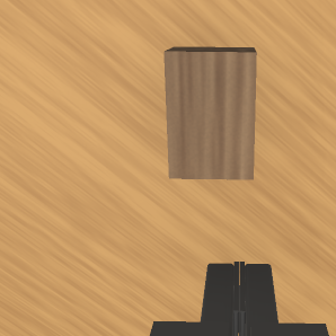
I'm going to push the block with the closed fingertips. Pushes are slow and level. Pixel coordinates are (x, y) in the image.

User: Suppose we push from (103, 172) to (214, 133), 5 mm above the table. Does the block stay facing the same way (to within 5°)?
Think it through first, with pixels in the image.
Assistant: In the image, it goes mostly right.
The center of mass is at (212, 111).
The push's line passes below the center of mass.
Pushing right, below the center of mass, turns it counterclockwise.
Answer: No.
